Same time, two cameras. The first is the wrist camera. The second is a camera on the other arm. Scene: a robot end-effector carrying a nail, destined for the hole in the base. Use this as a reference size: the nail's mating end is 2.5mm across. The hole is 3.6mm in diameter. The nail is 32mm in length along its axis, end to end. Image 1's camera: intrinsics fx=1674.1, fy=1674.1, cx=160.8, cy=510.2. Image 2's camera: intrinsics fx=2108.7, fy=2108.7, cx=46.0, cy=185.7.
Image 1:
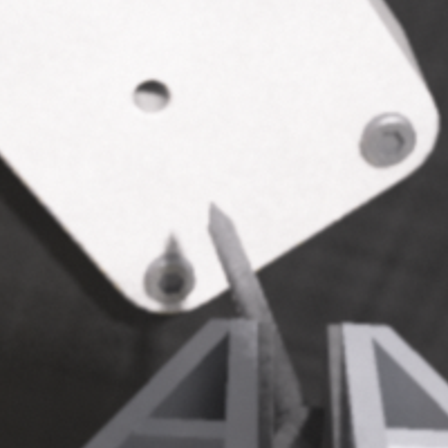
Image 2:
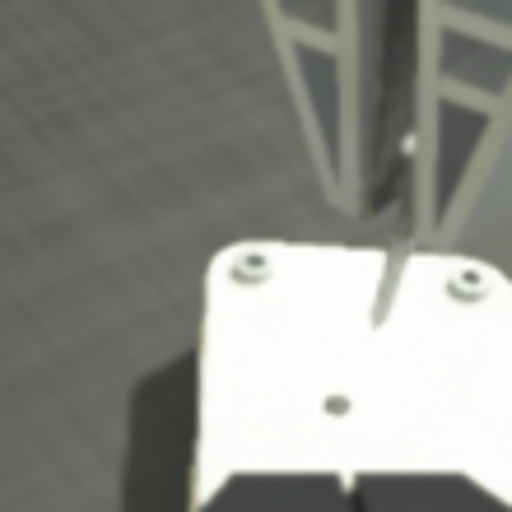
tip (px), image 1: x=211, y=202
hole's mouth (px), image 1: x=151, y=99
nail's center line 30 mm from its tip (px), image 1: x=299, y=427
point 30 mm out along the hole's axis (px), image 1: x=176, y=265
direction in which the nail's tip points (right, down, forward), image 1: [-0.21, -0.71, 0.67]
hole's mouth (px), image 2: x=336, y=404
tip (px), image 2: x=373, y=333
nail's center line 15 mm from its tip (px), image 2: x=399, y=252
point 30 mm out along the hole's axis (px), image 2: x=366, y=214
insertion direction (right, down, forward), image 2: [-0.01, 0.74, 0.67]
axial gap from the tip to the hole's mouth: 16.4 mm
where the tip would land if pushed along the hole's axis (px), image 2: x=356, y=433
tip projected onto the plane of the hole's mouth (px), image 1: x=195, y=117
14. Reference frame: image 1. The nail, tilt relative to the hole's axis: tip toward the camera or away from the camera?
toward
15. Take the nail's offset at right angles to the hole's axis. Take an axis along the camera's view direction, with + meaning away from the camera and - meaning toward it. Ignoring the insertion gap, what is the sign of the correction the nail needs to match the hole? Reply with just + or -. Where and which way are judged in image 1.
-
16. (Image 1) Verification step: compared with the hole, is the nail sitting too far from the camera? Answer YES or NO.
YES
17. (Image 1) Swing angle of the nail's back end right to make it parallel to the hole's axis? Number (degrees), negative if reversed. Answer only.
-7.1
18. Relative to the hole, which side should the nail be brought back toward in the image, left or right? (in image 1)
Left
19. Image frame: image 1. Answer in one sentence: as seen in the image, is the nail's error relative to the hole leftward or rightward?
Its error is rightward.
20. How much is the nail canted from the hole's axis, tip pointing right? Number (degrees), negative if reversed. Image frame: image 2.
-4.4
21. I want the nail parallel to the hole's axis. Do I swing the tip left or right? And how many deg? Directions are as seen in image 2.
right, 4.4 deg
